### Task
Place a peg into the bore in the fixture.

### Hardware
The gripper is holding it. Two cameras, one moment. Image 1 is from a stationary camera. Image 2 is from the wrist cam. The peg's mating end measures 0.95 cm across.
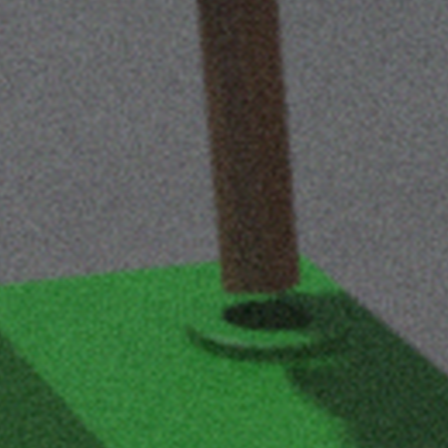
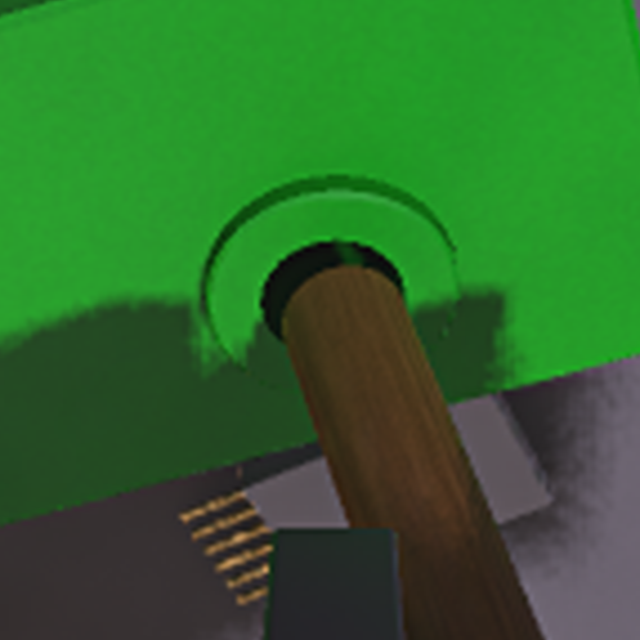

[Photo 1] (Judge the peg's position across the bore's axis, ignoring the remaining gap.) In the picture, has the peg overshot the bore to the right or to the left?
It has overshot to the left.

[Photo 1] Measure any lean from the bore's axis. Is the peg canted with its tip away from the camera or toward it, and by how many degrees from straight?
Tip toward the camera, 6°

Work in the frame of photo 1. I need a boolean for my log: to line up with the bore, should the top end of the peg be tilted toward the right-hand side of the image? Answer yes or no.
yes

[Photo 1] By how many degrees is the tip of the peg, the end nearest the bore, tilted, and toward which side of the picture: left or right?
7° to the right
